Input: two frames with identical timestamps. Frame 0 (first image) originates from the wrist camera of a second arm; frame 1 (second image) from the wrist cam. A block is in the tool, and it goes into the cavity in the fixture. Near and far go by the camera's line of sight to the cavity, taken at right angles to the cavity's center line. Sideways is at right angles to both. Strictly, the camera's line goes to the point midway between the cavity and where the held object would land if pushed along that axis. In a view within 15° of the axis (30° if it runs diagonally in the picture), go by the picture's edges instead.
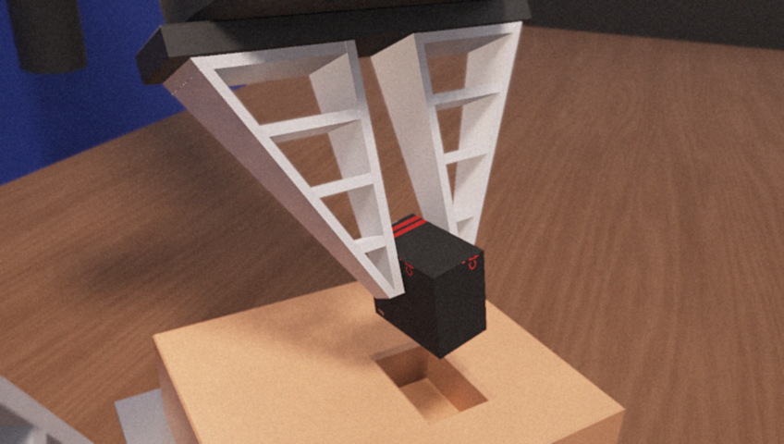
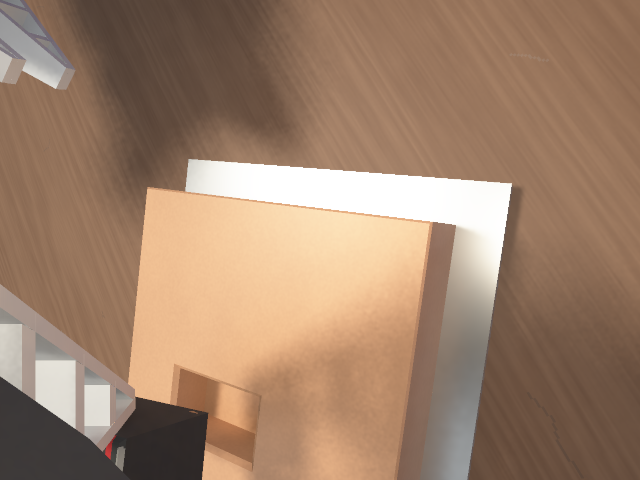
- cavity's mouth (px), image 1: (430, 375)
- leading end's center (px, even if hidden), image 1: (429, 323)
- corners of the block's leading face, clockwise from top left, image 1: (380, 314), (420, 292), (482, 331), (440, 358)
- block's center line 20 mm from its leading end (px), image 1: (422, 248)
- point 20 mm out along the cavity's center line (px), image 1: (435, 303)
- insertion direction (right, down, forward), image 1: [-0.04, 0.90, 0.44]
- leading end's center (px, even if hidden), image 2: (165, 436)
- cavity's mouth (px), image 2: (211, 415)
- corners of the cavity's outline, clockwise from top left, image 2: (177, 369), (256, 398), (248, 465), (170, 429)
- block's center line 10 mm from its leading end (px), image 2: (127, 449)
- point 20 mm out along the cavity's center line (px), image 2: (145, 450)
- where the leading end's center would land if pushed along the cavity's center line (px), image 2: (212, 411)
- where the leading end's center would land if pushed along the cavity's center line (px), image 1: (425, 376)
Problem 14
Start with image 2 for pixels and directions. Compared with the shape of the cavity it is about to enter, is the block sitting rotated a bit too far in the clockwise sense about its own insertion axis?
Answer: No
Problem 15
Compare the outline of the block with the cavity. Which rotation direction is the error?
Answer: Counterclockwise
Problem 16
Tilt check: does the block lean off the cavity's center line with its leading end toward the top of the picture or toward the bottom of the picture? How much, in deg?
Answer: down, 7°
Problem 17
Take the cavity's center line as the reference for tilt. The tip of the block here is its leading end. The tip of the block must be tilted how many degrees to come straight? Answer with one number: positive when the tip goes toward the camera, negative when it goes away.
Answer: +6°
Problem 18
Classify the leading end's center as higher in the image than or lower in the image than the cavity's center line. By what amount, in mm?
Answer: higher, 0.6 mm
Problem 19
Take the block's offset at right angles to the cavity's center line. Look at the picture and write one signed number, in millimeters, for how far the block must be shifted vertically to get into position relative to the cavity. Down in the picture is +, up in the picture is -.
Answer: +0.6 mm
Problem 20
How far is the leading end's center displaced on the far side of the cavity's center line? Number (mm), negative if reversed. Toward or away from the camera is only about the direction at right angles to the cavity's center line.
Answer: -0.8
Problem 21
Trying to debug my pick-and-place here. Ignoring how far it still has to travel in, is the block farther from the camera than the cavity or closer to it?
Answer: Closer
